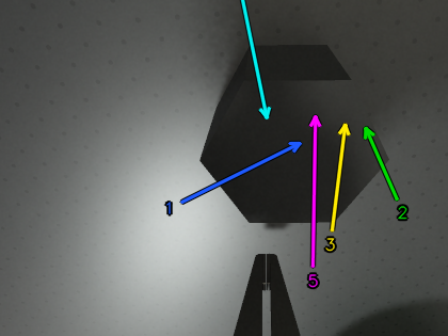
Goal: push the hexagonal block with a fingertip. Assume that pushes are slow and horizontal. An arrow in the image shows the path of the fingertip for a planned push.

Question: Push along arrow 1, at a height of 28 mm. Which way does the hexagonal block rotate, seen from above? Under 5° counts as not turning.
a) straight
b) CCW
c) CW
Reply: a
